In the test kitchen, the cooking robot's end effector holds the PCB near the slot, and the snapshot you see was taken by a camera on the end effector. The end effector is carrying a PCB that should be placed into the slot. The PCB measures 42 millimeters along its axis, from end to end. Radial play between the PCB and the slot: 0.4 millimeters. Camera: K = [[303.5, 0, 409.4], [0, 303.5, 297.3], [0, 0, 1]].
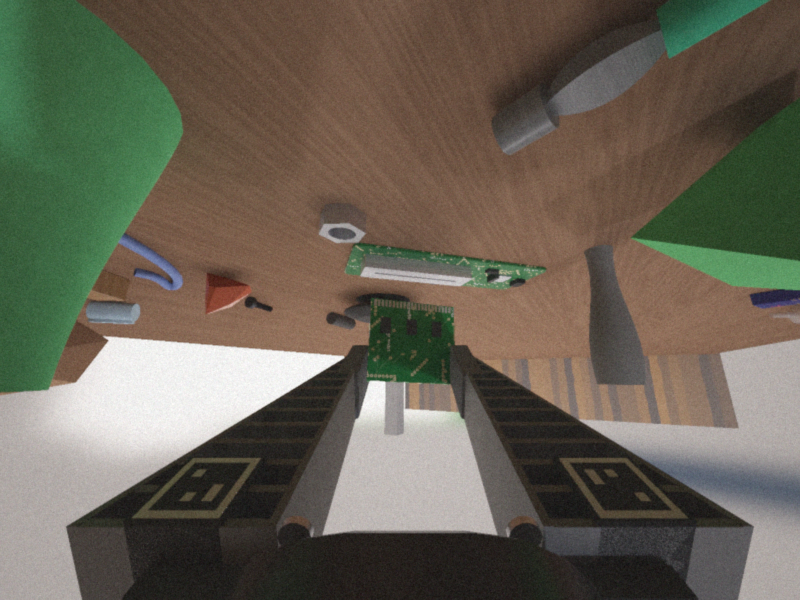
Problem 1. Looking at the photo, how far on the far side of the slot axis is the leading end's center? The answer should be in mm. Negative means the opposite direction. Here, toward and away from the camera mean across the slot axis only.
1.7
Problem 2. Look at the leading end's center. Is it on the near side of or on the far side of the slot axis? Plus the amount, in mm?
far side, 1.7 mm
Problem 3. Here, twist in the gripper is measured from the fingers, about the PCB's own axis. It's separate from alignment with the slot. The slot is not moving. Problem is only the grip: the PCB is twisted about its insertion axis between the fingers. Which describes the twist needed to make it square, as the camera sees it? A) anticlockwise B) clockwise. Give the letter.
A
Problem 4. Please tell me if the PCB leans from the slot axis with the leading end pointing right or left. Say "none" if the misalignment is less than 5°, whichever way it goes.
none
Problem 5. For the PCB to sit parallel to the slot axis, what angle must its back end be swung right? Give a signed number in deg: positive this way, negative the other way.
1
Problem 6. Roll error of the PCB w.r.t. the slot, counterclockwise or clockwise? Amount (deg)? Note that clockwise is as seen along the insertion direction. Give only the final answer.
counterclockwise, 2°
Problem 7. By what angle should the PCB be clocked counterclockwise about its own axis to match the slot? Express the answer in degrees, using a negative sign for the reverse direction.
-2
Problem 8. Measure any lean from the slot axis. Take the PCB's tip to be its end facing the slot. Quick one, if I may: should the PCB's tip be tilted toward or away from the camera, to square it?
Toward
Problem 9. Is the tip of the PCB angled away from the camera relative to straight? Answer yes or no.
yes
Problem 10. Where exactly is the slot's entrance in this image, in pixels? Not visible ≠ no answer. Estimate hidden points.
(417, 277)
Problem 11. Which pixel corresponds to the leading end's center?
(413, 302)
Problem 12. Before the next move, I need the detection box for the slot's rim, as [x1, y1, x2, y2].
[374, 272, 456, 282]
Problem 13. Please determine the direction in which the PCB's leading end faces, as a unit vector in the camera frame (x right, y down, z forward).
[0.02, -0.94, 0.33]
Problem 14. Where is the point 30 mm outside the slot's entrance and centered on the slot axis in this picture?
(417, 331)
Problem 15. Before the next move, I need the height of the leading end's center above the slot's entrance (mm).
14.1 mm
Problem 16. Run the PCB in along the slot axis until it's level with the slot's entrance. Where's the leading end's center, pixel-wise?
(413, 278)
